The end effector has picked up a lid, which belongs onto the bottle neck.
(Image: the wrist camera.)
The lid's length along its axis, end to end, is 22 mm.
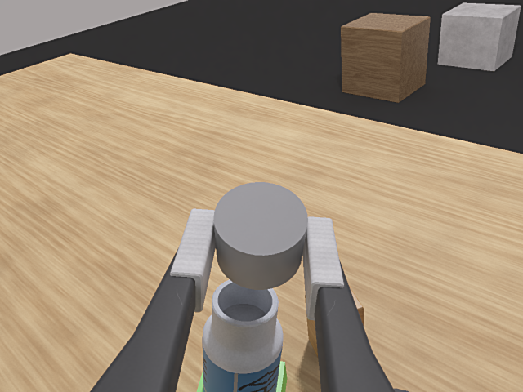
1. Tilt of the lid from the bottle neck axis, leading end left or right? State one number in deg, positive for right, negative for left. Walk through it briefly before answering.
Leading end at (259, 252)
20 mm back along its center line: (260, 220)
If it were straight, that would be at (262, 210)
The difference has a component of 1.3 px left
At about 2.8 px/mm, that's 1.3 / 2.8 = 0.5 mm
Its back end leans asin(0.5 / 20) = 1° that way, so its leading end points right
Answer: 1
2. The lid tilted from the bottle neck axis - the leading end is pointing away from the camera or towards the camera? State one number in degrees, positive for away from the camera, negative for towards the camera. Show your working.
Leading end at (259, 252)
20 mm back along its center line: (260, 220)
If it were straight, that would be at (262, 210)
The difference has a component of 8.1 px towards the camera
At about 1.68 px/mm, that's 8.1 / 1.68 = 4.8 mm
Its back end leans asin(4.8 / 20) = 14° that way, so its leading end points away from the camera
Answer: 14
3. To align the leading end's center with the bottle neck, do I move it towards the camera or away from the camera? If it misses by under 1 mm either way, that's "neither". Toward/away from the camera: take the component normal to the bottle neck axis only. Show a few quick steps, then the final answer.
Leading end at (259, 252), bottle neck at (245, 299)
Gap along the axis ≈ 26.8 mm
Pushed straight on, it lands at (255, 301)
Its miss has a component of 0.7 px towards the camera
Scale that way ≈ 1.8 px/mm
Offset = 0.7 / 1.8 = 0.4 mm
Answer: neither
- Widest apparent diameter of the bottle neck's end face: 64 px
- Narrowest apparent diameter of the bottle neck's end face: 48 px
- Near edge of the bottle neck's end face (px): (243, 325)
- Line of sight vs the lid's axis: 35°
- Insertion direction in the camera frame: [-0.06, 0.82, 0.56]
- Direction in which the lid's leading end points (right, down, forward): [-0.03, 0.66, 0.75]
